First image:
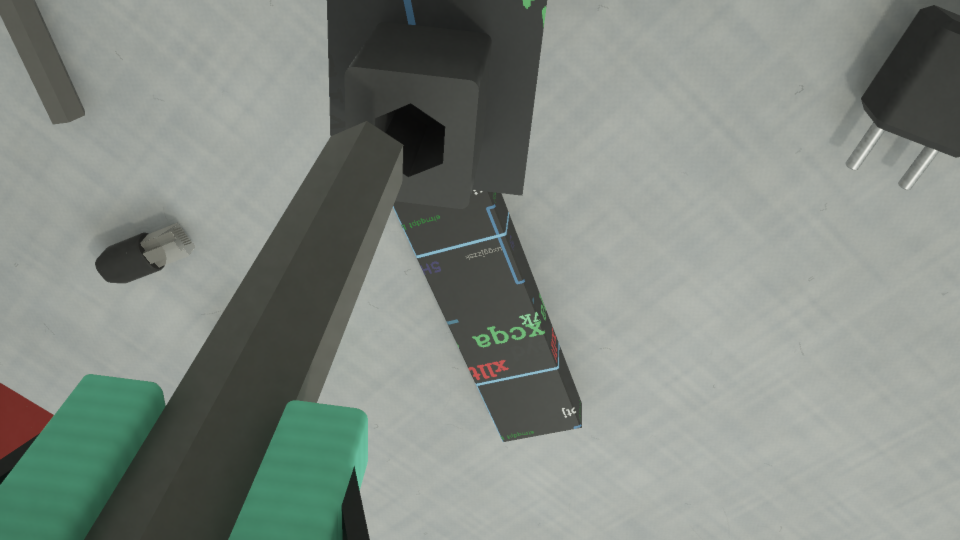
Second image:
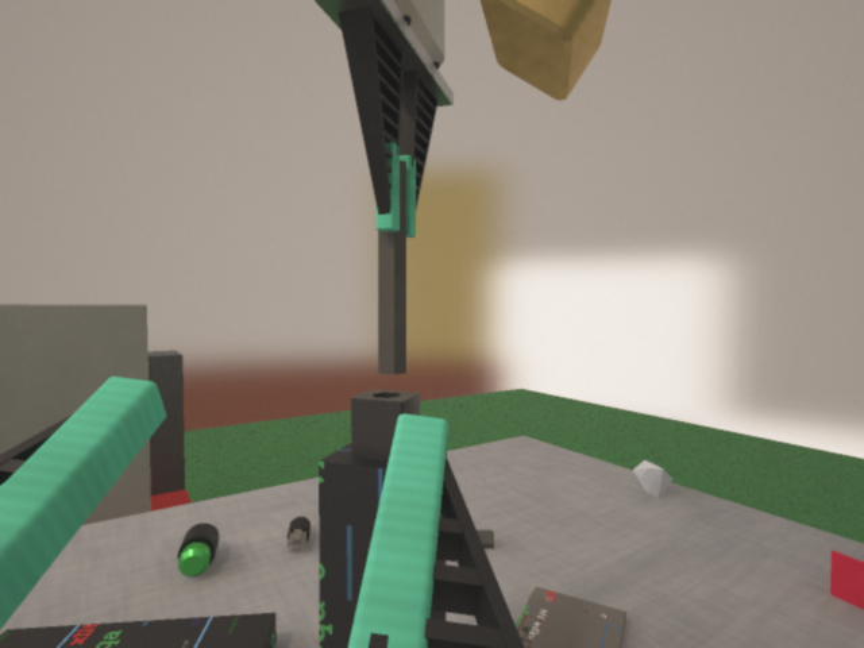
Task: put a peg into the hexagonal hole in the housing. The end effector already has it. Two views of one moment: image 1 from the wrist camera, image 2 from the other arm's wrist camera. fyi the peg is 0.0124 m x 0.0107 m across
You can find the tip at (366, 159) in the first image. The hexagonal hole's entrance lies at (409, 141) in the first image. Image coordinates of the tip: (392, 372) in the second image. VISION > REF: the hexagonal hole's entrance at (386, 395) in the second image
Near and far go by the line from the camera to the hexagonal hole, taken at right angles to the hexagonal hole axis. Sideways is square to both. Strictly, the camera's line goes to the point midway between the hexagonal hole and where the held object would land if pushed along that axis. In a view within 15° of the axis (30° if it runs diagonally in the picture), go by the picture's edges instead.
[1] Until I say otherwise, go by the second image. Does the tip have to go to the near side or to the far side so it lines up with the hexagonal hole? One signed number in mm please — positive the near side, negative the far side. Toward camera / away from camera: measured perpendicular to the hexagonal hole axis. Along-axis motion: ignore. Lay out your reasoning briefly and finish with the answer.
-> The second image: tip at (392, 372), hexagonal hole at (386, 395)
The first image: tip at (366, 159), hexagonal hole at (409, 141)
Let g be the gap along the axis, d the offset away from the second image's camera, and s the offset to the right in the second image
s ≈ 2.1 mm
In the second image it looks 9.0 mm out along the axis: 0.98 g + 0.18 d = 9.0
In the first image it looks -4.7 mm across the axis (right is positive): -0.75 d - 0.66 s = -4.7
Solving: g = 8.4 mm, d = 4.4 mm
Answer: +4.4
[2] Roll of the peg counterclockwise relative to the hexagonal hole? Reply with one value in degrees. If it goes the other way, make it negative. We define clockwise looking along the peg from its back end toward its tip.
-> 0
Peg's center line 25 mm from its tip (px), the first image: (322, 249)
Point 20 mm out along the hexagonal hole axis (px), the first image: (384, 203)
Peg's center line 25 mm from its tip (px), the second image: (392, 311)
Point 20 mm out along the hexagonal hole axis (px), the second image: (386, 345)
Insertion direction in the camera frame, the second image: [0.00, 1.00, 0.04]
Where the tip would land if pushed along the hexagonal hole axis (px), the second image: (391, 393)
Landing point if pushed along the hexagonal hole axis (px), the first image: (378, 136)
